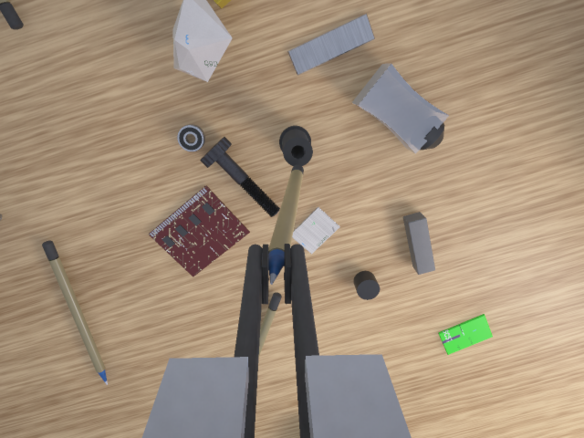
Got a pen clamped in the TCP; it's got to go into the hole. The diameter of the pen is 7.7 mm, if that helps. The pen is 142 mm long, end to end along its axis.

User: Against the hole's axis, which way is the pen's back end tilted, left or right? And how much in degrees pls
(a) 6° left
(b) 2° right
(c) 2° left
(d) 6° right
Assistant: a
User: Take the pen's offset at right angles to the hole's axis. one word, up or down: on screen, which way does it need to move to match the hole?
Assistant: up
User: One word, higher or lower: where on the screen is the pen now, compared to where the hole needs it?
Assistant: lower
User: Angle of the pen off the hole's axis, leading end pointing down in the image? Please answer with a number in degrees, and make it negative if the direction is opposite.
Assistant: 0
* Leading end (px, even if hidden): (297, 170)
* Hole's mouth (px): (297, 152)
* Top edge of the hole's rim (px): (297, 145)
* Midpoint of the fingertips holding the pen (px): (276, 261)
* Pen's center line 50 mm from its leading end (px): (292, 193)
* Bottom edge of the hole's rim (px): (297, 158)
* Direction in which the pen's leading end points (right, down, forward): [0.07, -0.36, 0.93]
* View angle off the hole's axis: 12°
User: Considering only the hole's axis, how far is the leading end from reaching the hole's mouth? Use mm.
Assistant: Hard to tell from nearly end-on: roughly 0 to 16 mm. A look from the side would settle it.
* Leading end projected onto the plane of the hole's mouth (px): (297, 169)
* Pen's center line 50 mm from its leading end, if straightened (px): (303, 193)
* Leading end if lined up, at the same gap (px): (297, 152)
